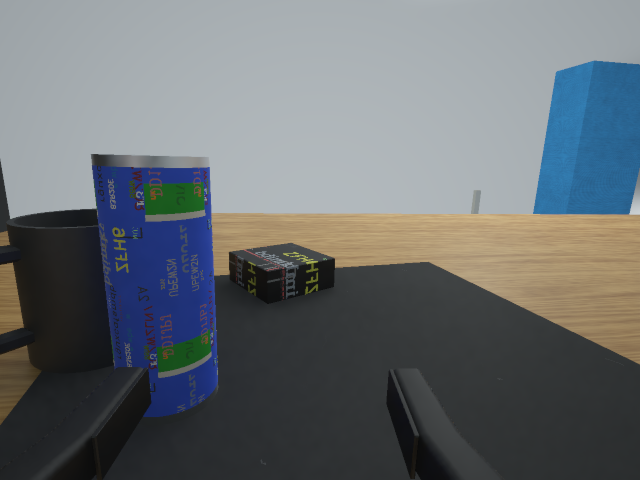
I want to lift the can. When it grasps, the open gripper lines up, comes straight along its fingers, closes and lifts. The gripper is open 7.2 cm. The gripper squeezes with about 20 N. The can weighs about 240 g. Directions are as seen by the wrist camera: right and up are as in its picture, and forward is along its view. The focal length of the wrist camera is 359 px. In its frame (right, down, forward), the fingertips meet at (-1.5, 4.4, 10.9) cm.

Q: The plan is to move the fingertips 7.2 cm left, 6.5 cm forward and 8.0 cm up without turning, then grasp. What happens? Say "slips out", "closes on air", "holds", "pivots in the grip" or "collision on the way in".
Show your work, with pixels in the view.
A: Open fingertips: (64, 165) and (215, 169)
Their height above the table: 12.8 cm
Way in: clear.
The fingers overlap it by 2.1 cm from their tips.
Width at the pads: 5.1 cm
Once gripped, the pads press on it about 15° from head-on.
Weight: about 240 g
Center of mass: (163, 283)
The pads can hold that.
Answer: holds

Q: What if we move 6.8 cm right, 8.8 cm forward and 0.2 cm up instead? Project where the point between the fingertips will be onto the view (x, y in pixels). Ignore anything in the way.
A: (416, 316)

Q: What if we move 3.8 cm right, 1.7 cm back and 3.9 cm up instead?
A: (408, 261)

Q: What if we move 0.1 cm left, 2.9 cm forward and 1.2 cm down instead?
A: (277, 387)

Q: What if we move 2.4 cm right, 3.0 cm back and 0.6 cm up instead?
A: (360, 415)

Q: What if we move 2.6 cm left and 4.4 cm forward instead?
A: (222, 343)

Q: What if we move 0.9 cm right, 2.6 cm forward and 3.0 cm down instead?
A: (303, 435)

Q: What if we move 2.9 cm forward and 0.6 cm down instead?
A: (280, 371)

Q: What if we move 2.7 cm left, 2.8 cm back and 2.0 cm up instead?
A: (137, 347)
